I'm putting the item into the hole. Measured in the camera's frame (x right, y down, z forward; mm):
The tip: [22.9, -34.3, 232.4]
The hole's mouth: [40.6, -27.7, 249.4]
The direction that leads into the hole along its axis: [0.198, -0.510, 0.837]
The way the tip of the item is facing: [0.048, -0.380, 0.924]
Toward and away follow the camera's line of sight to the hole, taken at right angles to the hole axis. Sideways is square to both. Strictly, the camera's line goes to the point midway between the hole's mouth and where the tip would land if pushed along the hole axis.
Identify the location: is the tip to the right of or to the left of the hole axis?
left
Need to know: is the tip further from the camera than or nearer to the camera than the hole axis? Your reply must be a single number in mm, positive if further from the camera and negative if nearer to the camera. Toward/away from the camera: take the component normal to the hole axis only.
-12.4
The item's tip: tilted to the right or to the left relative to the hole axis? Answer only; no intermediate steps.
left
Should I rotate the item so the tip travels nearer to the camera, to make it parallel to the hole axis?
yes
